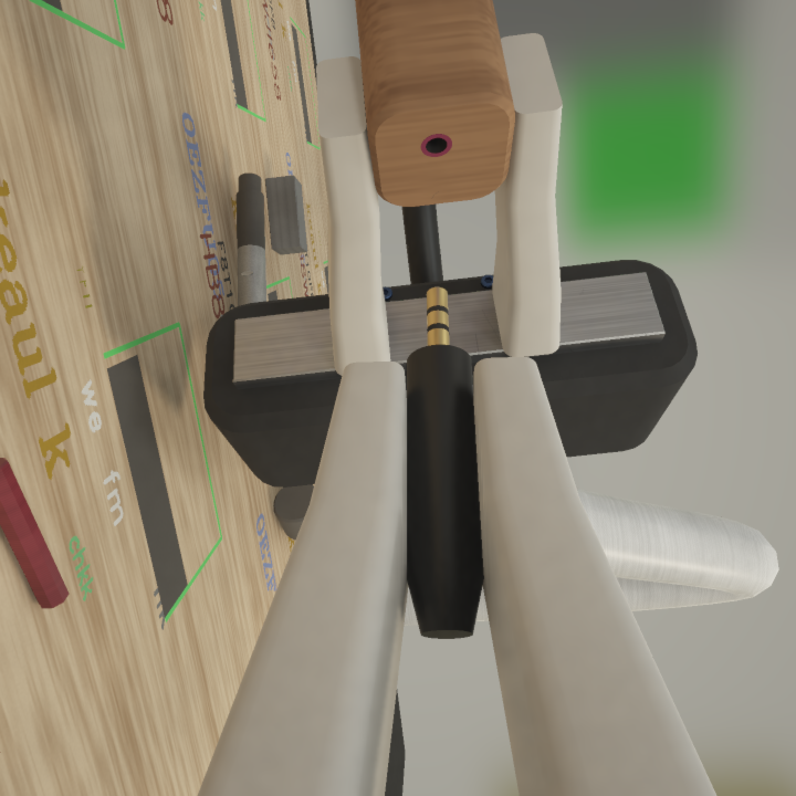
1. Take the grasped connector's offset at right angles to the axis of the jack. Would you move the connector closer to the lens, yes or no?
No

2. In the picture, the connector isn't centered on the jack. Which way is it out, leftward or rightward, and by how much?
Leftward, 3 mm

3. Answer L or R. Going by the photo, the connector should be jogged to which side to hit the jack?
R

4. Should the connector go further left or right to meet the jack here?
right

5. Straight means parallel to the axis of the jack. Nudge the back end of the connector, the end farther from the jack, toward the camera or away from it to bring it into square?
Away from it

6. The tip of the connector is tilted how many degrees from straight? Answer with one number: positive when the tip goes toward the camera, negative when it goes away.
-9°

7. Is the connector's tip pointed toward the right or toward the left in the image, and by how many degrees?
Toward the right, 4°
